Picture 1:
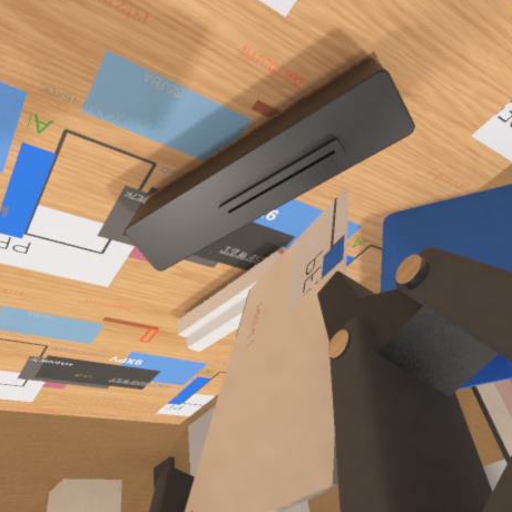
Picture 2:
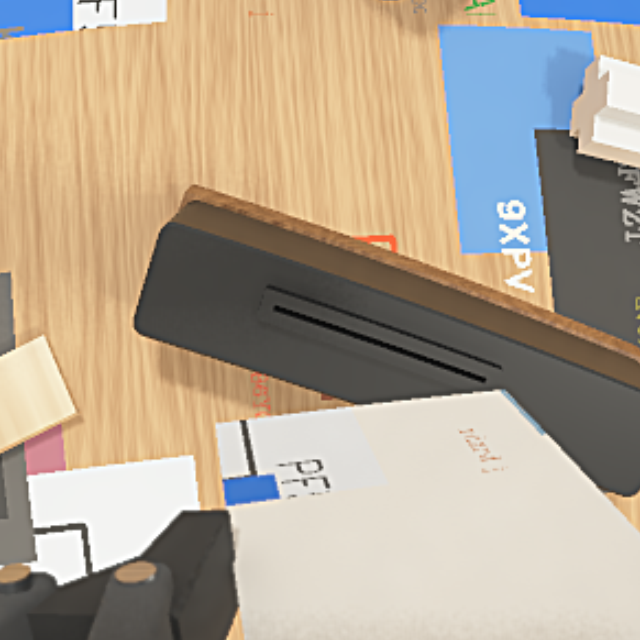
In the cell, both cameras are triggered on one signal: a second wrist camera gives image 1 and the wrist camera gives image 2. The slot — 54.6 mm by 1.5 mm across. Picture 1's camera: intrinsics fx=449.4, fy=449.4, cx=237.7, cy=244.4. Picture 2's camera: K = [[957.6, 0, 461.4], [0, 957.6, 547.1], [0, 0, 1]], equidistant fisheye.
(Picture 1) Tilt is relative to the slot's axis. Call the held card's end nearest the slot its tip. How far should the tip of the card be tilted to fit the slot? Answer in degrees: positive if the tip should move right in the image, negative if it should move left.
-5°
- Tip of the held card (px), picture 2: [363, 407]
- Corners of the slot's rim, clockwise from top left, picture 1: [228, 210], [332, 150], [333, 153], [230, 212]
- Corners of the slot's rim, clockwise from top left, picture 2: [277, 305], [483, 377], [481, 382], [275, 311]
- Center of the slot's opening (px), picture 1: [278, 183]
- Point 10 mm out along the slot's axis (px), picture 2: [383, 356]
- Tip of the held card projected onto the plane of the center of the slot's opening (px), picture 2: [359, 323]
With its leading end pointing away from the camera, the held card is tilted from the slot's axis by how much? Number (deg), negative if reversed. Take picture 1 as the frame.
-8
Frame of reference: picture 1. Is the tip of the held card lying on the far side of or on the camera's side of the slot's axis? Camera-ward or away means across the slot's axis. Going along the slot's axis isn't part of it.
Camera's side
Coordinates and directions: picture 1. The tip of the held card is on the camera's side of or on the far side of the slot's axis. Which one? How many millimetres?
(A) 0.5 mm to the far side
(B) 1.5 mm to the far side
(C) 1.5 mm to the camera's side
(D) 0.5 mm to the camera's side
C
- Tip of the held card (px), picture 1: [293, 244]
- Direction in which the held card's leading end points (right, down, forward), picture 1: [0.21, -0.59, 0.78]
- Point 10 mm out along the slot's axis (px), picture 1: [277, 192]
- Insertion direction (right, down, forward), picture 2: [-0.11, -0.48, 0.87]
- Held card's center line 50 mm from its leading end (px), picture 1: [269, 367]
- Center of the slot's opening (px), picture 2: [381, 344]
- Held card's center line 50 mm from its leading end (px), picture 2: [430, 531]
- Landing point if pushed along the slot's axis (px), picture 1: [296, 181]
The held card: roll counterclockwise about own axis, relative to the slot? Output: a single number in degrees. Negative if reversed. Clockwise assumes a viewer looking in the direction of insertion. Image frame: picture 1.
+23
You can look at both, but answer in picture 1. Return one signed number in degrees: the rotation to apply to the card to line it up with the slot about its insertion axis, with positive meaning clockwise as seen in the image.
23
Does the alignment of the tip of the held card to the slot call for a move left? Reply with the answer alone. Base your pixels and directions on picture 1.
Yes
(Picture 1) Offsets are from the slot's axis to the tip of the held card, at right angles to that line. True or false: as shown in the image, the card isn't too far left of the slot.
True
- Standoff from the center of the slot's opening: 57.0 mm
